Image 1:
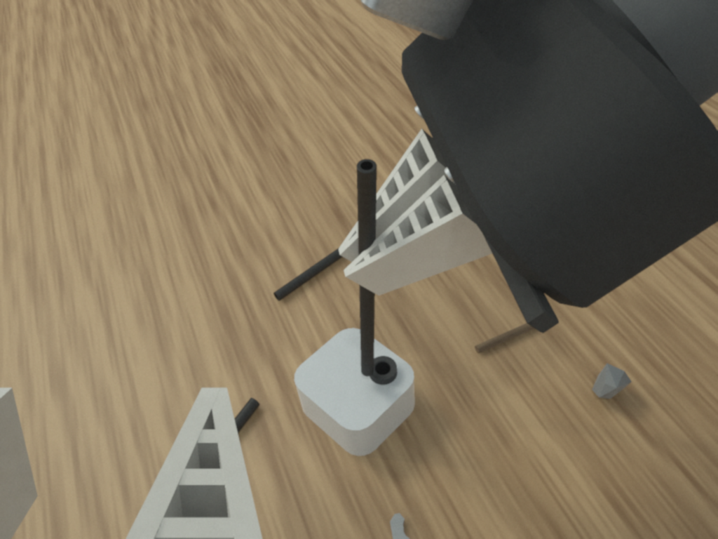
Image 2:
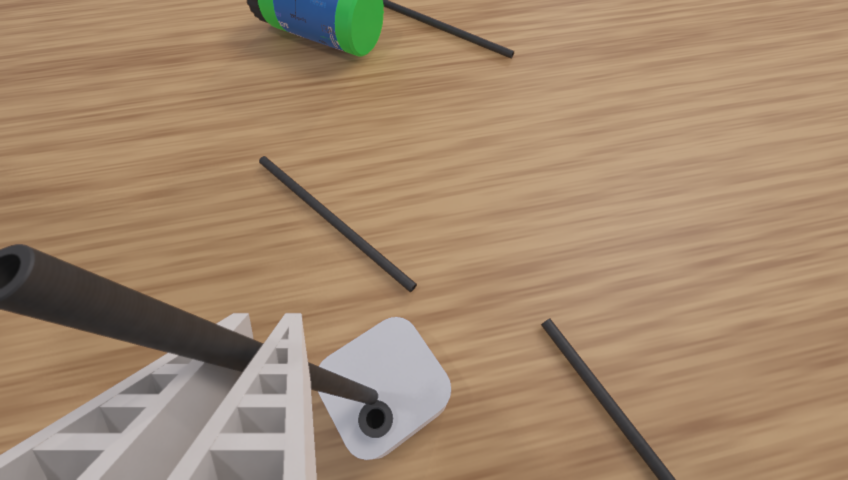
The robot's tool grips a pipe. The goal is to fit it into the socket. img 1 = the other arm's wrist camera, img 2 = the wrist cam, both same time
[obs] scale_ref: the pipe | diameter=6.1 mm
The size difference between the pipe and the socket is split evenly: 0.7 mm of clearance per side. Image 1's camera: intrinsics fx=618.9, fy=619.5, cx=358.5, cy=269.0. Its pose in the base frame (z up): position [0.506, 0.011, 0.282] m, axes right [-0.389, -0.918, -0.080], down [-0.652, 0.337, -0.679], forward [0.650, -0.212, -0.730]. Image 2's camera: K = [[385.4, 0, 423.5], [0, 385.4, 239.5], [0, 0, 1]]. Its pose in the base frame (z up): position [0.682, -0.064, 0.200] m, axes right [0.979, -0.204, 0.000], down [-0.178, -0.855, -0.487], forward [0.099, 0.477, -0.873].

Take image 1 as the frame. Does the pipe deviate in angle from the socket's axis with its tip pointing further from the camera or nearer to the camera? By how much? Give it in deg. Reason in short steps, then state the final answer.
If it were straight, the pipe would be seen about 34° from end-on
It's seen about 27° from end-on
Its rear end leans 34 - 27 = 7° nearer to the camera, so its tip points further from the camera
=> further, 7°

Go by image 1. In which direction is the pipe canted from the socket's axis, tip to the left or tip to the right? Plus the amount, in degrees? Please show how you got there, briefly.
Tip at (367, 370)
50 mm back along its center line: (367, 315)
If it were straight, that would be at (358, 303)
The difference has a component of 7.0 px to the right
At about 2.41 px/mm, that's 7.0 / 2.41 = 2.9 mm
Its rear end leans asin(2.9 / 50) = 3° that way, so its tip points to the left
=> left, 3°

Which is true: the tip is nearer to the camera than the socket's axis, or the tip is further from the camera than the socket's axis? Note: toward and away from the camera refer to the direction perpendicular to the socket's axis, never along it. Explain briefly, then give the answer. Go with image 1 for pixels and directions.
Tip at (367, 370), socket at (382, 367)
Gap along the axis ≈ 3.0 mm
Pushed straight in, it lands at (367, 374)
Its miss has a component of 4.8 px nearer to the camera
Scale that way ≈ 1.75 px/mm
Offset = 4.8 / 1.75 = 2.7 mm
=> nearer
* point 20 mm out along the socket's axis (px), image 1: (380, 343)
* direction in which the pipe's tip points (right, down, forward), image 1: [0.01, 0.59, 0.81]
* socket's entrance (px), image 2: (375, 418)
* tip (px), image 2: (371, 396)
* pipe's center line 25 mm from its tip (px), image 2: (352, 390)
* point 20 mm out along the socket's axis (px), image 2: (369, 413)
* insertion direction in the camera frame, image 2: [0.00, 0.49, 0.87]
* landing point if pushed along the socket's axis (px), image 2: (371, 397)
